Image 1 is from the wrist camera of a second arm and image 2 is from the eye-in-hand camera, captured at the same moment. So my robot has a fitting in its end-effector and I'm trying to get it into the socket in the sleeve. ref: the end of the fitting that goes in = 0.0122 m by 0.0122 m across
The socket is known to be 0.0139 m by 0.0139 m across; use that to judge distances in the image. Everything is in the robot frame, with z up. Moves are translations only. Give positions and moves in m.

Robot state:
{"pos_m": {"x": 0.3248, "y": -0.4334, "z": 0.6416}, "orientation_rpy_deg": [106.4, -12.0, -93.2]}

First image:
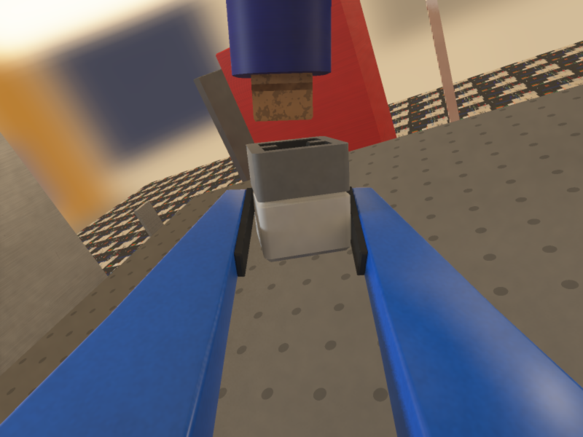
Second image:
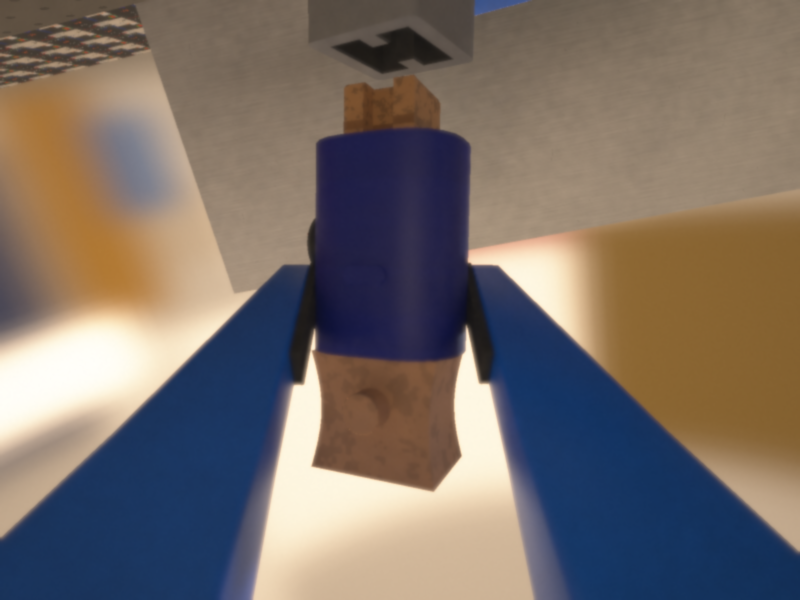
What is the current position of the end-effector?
{"x": 0.3248, "y": -0.4334, "z": 0.6416}
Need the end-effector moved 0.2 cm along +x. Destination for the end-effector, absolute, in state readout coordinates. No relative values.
{"x": 0.3268, "y": -0.4334, "z": 0.6416}
